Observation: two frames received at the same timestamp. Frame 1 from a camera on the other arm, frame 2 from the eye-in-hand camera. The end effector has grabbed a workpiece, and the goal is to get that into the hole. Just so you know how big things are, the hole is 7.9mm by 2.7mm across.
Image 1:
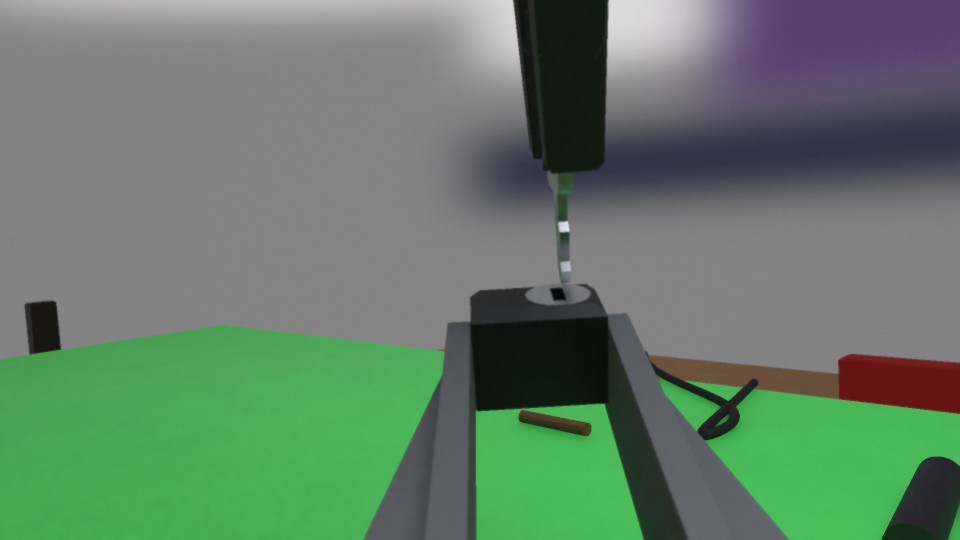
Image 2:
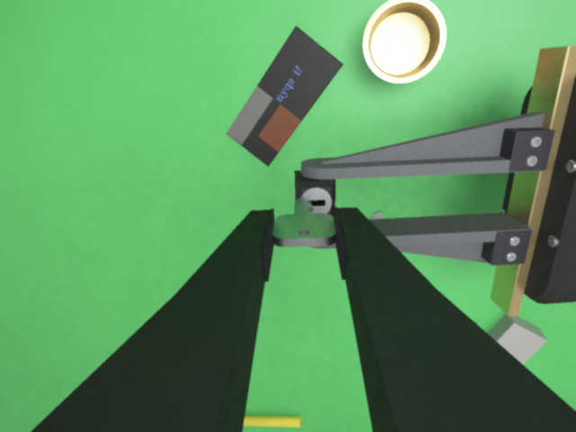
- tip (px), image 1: [565, 281]
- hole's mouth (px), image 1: [558, 294]
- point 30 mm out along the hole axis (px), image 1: [553, 147]
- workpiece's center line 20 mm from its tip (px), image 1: [560, 187]
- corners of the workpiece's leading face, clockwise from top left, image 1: [559, 280], [569, 280], [570, 282], [561, 283]
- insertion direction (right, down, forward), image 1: [0.06, 0.95, 0.30]
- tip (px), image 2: [303, 199]
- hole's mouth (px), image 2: [315, 203]
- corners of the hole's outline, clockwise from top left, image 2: [306, 200], [325, 199], [325, 205], [306, 206]
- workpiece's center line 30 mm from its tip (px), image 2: [304, 229]
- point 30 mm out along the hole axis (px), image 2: [323, 231]
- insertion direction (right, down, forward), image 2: [-0.02, -0.36, 0.93]
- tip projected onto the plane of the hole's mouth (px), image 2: [303, 198]
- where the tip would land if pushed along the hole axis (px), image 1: [565, 285]
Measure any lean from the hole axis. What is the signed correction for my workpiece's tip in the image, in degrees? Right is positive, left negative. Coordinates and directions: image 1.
-2°
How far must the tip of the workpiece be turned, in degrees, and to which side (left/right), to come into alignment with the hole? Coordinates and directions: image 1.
2 degrees, left
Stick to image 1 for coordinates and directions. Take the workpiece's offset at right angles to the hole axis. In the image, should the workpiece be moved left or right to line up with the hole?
Left
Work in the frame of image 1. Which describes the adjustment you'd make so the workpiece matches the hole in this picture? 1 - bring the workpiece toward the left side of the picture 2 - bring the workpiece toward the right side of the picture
1
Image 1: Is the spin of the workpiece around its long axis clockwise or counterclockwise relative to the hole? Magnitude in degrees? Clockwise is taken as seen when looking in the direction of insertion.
0 degrees
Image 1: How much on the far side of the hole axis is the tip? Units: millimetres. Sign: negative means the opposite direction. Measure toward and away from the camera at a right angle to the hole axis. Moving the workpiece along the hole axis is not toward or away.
5.1
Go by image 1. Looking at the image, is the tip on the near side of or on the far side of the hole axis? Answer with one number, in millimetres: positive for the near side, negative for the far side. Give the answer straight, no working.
-5.1
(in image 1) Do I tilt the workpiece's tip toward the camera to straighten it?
No.
